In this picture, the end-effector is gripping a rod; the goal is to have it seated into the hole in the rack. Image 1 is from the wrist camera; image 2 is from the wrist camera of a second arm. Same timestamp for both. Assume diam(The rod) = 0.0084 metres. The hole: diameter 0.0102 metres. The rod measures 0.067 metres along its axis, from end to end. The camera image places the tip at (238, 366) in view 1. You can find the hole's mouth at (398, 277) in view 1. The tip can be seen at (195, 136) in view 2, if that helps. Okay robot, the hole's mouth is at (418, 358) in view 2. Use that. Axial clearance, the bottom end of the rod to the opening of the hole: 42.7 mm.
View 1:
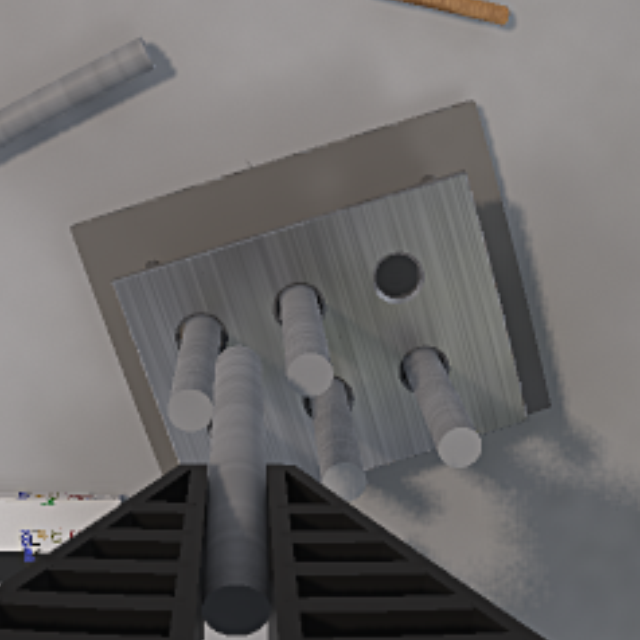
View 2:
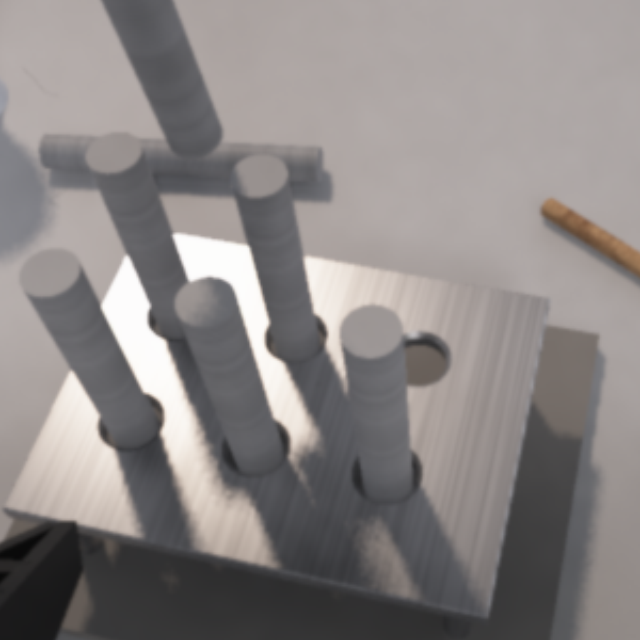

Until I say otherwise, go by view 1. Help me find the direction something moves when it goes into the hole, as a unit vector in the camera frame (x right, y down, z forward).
[0.02, -0.26, 0.97]

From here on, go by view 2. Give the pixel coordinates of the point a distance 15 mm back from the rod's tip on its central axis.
(166, 66)

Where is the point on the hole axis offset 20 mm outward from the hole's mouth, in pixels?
(415, 293)

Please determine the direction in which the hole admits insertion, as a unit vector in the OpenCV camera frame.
[0.03, 0.54, 0.84]

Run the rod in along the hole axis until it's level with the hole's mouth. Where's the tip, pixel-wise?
(243, 300)

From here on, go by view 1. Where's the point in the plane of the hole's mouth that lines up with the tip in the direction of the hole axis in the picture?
(241, 301)

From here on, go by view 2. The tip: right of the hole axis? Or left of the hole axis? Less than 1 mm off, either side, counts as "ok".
left

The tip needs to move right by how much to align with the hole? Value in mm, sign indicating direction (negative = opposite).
29.4

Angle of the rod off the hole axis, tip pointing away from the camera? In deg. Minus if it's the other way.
5

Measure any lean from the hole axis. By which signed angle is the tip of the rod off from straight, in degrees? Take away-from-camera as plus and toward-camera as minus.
+5°

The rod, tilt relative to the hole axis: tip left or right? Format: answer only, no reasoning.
right

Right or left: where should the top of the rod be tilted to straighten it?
right

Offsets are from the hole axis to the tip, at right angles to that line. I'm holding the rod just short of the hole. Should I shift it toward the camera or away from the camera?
I should shift it toward the camera.

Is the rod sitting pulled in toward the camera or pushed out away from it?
Pushed out away from the camera, 19.2 mm.
